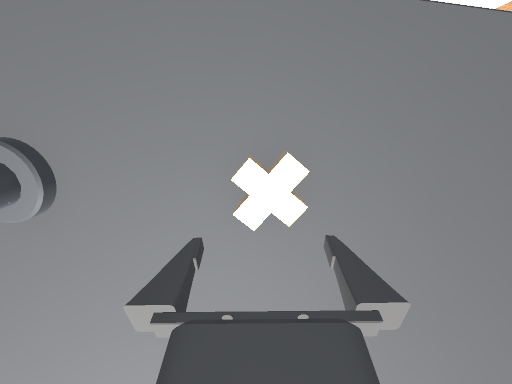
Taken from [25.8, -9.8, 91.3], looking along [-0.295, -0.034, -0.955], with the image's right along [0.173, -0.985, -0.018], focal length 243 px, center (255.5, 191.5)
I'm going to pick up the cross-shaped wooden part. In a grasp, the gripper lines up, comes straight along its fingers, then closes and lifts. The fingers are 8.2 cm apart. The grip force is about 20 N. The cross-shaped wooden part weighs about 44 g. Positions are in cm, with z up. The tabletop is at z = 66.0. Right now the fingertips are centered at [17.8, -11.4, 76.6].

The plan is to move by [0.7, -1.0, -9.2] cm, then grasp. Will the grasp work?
Yes.
